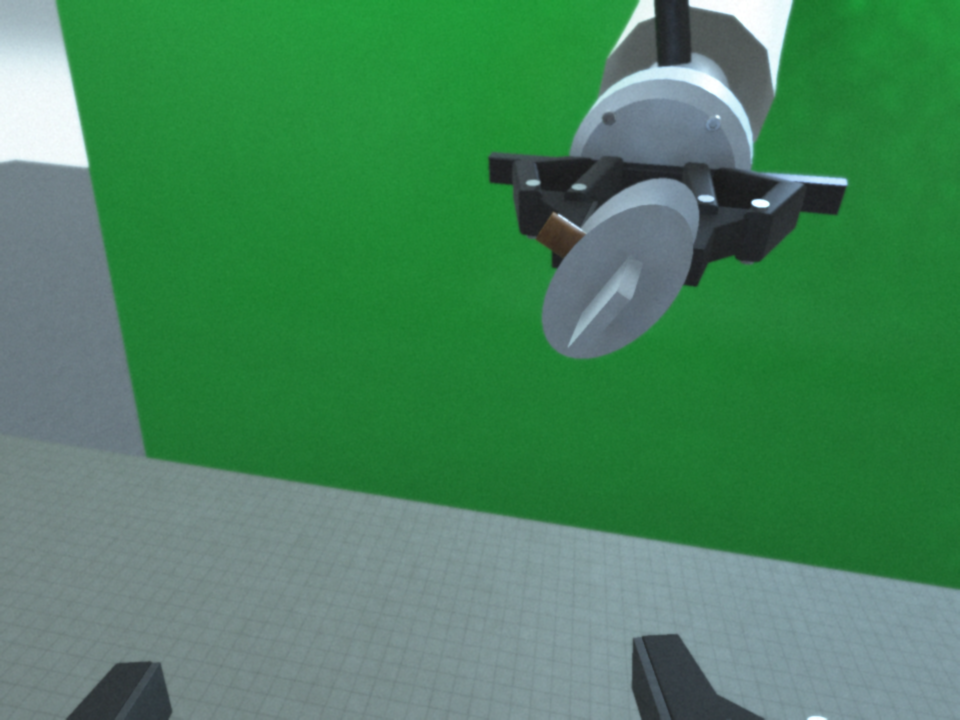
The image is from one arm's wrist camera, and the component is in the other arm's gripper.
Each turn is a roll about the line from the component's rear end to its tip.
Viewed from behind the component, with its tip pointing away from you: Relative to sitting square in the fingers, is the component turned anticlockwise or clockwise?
Anticlockwise

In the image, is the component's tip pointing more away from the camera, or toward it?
Toward
